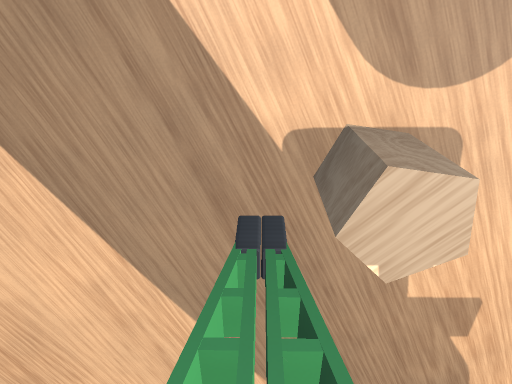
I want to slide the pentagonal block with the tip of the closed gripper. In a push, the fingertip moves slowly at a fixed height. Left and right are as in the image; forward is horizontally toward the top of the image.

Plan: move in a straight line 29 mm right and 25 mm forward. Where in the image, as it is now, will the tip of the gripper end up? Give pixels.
(351, 164)

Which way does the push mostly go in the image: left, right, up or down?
right

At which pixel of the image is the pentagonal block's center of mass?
(383, 192)

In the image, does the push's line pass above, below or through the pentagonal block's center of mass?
Above it

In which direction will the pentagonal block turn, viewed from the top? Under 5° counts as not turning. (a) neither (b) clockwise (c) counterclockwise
b

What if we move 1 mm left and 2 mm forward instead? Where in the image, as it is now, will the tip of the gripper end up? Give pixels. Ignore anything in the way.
(257, 225)

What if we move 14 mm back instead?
(260, 258)

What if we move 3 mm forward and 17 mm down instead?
(261, 199)
